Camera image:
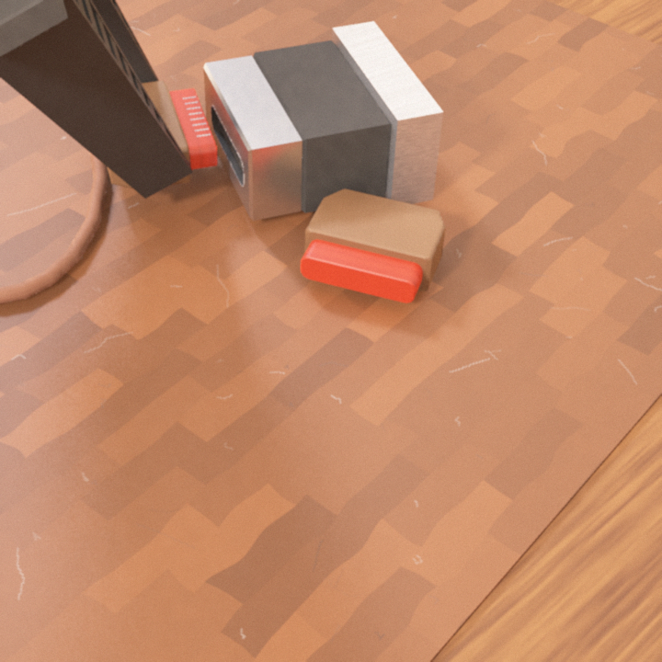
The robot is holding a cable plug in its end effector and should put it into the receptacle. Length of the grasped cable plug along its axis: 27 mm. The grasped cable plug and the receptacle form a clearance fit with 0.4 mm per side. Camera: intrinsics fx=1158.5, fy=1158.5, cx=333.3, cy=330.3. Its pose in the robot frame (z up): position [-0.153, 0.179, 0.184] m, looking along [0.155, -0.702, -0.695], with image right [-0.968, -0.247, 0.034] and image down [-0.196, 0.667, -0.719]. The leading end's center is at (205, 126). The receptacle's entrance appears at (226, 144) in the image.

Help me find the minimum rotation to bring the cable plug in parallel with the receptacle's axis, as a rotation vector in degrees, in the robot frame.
[0, 0, 3]
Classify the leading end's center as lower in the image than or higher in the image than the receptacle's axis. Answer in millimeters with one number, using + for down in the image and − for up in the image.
-5.6
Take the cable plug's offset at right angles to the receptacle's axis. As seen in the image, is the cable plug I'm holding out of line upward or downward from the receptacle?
upward
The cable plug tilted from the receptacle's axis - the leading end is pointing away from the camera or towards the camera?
towards
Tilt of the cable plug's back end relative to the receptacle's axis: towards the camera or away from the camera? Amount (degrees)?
away, 2°
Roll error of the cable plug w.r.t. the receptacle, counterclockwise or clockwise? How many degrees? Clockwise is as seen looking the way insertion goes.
clockwise, 2°
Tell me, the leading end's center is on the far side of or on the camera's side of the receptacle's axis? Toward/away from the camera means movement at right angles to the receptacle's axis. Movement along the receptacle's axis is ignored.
far side
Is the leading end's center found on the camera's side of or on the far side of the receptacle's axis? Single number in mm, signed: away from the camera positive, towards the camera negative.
7.6
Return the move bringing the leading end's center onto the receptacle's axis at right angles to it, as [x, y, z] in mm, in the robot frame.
[-5.3, 7.7, -0.2]
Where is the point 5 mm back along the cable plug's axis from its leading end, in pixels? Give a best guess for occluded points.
(186, 128)
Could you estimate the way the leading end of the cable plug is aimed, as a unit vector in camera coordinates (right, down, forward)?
[0.95, -0.18, 0.24]
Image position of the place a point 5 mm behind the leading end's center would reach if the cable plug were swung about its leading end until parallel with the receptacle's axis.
(186, 129)
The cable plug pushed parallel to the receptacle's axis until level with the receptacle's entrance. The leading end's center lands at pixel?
(216, 124)
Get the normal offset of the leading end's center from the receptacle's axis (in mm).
9.4 mm
